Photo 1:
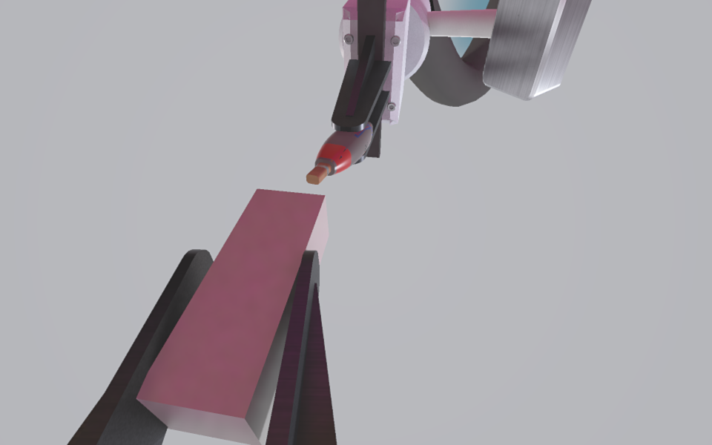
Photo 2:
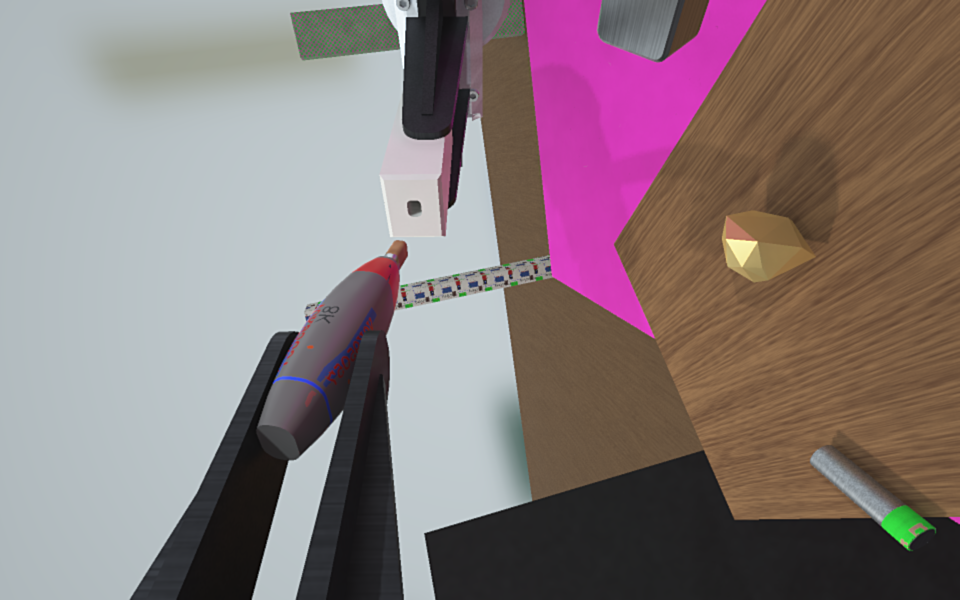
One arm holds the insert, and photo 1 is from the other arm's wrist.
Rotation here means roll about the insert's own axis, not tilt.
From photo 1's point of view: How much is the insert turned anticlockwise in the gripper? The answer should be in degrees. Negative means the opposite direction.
+1
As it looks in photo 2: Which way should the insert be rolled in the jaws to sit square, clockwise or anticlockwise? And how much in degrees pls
Anticlockwise, 1 deg
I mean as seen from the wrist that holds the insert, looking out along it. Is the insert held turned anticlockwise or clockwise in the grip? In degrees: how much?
Clockwise, 1 deg
